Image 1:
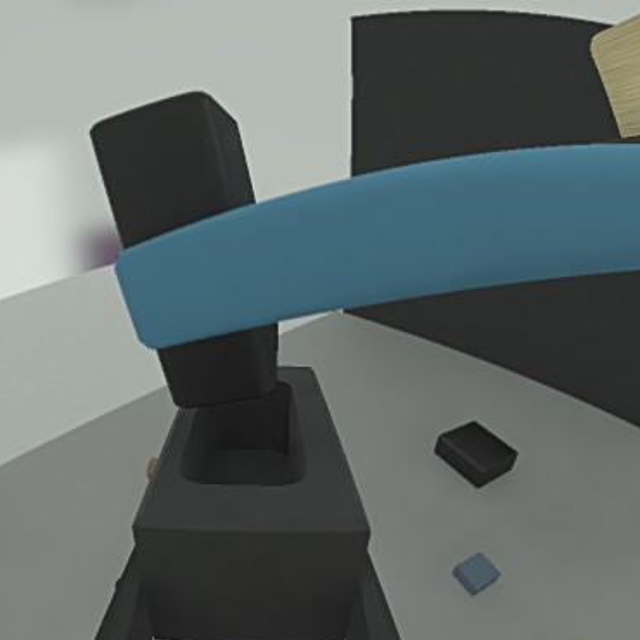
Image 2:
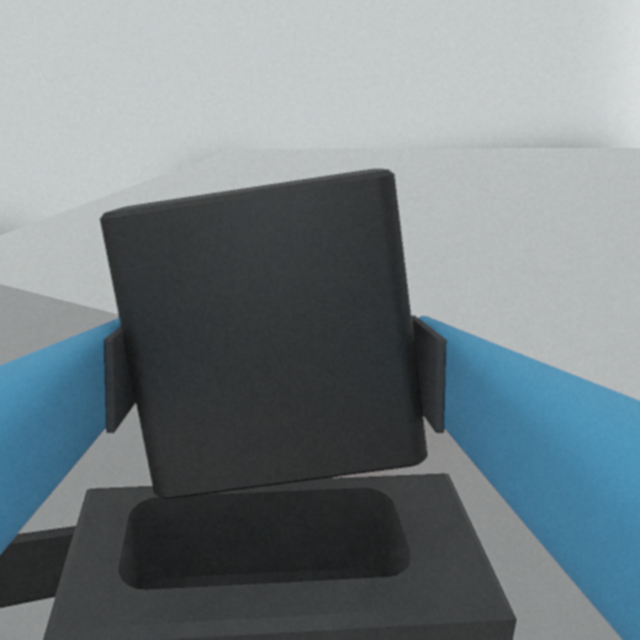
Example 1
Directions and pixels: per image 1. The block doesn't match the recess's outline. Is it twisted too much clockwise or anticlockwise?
clockwise
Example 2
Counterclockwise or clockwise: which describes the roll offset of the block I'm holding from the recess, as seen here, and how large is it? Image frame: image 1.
Clockwise, 4°.
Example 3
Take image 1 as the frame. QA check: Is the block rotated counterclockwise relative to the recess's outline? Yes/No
No
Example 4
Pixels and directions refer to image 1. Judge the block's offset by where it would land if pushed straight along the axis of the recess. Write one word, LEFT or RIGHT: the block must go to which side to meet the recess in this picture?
RIGHT
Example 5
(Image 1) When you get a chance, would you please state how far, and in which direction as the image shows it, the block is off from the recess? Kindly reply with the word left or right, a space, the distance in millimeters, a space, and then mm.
left 2 mm
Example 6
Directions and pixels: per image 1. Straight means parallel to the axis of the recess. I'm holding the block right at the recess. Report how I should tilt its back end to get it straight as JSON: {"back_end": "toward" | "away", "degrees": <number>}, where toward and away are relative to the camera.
{"back_end": "away", "degrees": 8}
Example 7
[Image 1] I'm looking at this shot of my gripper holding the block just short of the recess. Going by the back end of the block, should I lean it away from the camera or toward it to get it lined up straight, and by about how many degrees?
Away from the camera, 8°
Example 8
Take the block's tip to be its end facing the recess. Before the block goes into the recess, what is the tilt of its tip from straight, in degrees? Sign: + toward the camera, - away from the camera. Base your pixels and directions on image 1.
-8°
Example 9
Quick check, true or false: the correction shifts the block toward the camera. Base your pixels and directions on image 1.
True
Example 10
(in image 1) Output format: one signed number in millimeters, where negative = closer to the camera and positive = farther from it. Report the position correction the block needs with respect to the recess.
-5
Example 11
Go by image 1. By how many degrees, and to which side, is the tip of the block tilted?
13° to the right
